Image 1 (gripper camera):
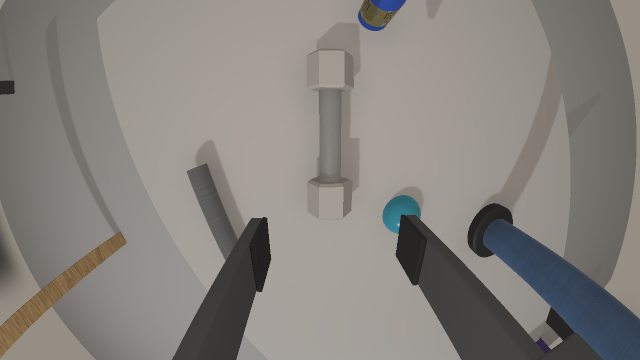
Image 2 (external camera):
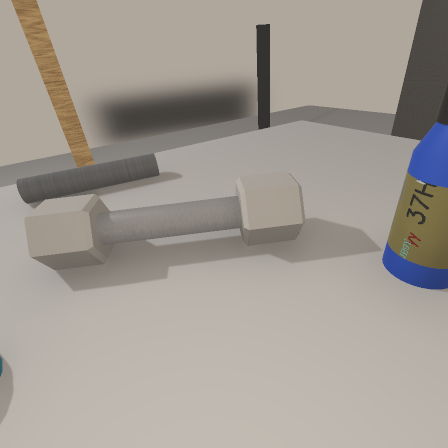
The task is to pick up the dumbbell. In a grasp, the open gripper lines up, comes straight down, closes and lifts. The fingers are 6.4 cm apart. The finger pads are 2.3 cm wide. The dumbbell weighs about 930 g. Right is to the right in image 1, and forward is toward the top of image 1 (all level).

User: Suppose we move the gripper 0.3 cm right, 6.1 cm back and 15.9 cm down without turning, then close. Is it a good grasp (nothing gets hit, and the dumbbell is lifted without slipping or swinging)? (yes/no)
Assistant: no

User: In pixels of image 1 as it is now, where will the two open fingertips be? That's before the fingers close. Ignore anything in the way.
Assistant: [298, 221] and [351, 220]

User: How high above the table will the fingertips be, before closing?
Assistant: 2.3 cm

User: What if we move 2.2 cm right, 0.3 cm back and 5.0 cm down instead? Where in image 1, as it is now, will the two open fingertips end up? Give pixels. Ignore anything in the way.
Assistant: [313, 208] and [403, 206]

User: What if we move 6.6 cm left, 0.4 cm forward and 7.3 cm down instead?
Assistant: [207, 189] and [283, 189]

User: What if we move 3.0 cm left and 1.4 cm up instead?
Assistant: [201, 249] and [341, 253]

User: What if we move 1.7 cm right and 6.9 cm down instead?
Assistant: [307, 196] and [389, 194]

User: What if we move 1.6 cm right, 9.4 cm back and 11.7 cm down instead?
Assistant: [309, 264] and [367, 262]

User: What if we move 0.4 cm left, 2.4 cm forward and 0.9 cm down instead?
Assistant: [260, 186] and [388, 185]

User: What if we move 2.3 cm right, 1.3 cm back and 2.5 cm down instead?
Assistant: [316, 239] and [416, 234]

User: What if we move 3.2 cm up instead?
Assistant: [255, 278] and [423, 272]
